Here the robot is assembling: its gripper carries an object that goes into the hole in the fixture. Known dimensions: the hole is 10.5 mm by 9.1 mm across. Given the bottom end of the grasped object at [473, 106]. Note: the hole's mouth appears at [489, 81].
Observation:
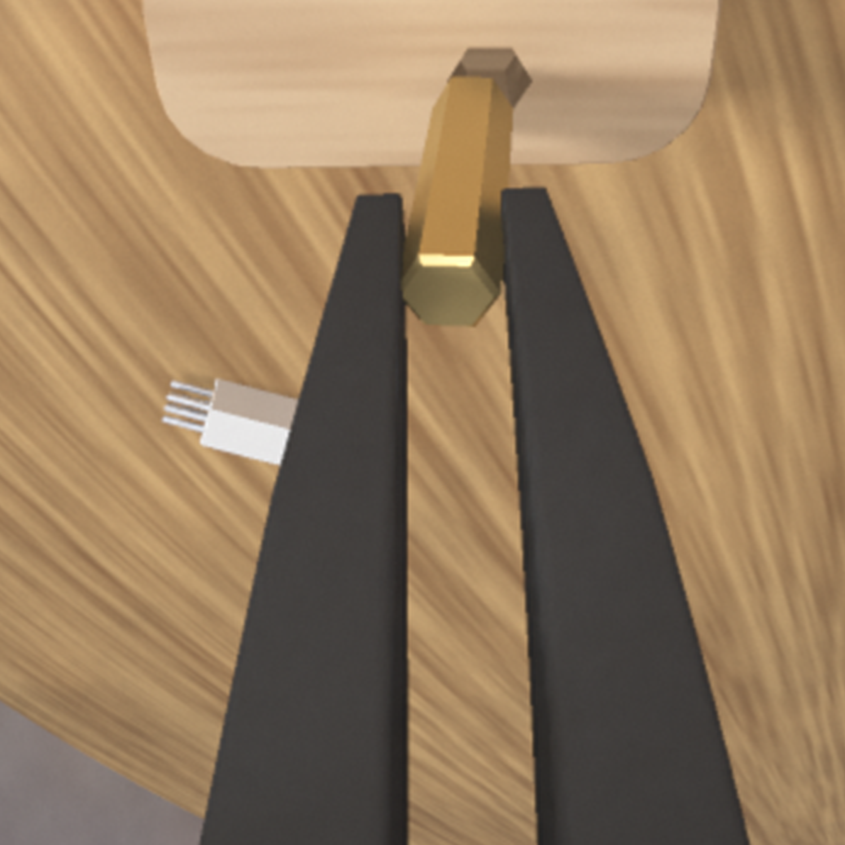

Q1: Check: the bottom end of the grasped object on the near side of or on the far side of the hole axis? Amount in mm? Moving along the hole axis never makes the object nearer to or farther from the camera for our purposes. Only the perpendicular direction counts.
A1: 1.9 mm to the far side

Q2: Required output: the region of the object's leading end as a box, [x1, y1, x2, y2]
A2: [440, 79, 505, 132]

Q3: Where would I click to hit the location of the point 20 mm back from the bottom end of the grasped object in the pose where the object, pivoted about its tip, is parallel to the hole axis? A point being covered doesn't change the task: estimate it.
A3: [477, 203]

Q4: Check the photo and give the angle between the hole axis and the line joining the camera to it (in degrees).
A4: 28

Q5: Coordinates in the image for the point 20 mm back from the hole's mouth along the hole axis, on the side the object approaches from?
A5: [497, 173]

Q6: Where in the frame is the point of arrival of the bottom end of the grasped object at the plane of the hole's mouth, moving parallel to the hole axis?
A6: [472, 95]

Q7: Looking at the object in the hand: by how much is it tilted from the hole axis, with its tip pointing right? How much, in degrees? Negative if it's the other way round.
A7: 5

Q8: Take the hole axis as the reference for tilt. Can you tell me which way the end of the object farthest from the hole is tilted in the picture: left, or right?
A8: Left

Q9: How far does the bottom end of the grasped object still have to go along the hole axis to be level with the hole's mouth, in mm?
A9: 2.6 mm

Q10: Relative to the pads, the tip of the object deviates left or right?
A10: Right
